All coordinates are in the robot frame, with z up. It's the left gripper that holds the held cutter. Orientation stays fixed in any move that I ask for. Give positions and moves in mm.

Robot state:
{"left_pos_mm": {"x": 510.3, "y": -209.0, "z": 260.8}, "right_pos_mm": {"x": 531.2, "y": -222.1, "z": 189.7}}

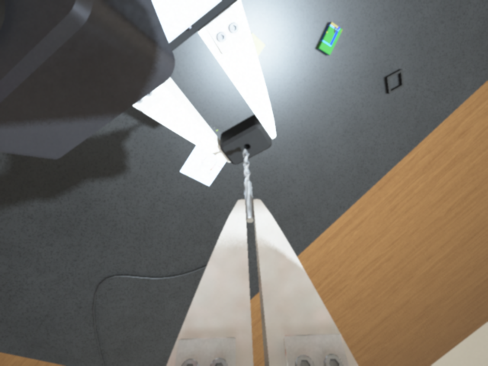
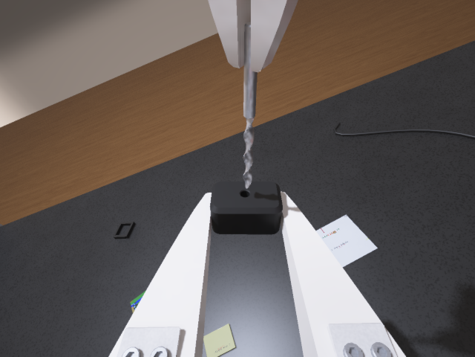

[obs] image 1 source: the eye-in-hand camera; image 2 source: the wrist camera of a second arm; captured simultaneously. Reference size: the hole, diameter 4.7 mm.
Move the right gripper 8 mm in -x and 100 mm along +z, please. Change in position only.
{"x": -8.0, "y": 0.0, "z": 100.0}
